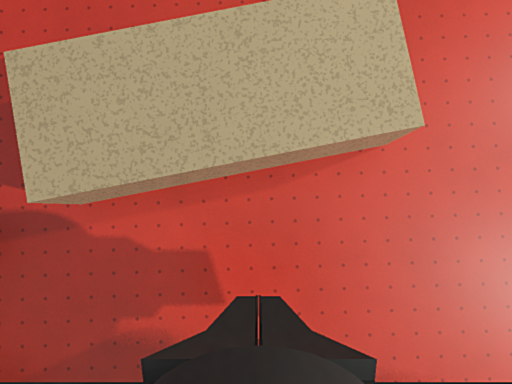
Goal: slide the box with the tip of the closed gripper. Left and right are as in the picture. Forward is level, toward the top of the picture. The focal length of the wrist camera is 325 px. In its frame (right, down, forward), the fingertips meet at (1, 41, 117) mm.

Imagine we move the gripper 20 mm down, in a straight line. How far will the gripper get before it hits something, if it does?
All the way

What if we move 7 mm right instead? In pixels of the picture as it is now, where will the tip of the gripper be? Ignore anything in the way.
(278, 306)

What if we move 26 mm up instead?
(258, 334)

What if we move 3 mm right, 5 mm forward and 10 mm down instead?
(266, 285)
